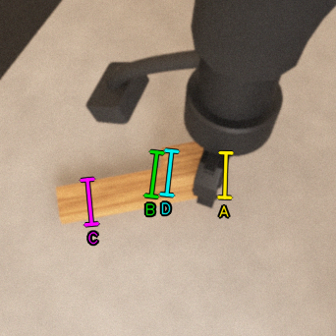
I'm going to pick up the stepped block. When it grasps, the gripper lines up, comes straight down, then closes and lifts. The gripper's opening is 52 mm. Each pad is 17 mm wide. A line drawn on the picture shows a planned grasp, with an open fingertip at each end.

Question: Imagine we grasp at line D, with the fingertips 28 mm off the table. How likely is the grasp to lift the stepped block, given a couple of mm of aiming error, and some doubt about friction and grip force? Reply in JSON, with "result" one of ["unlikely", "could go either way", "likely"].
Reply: {"result": "likely"}
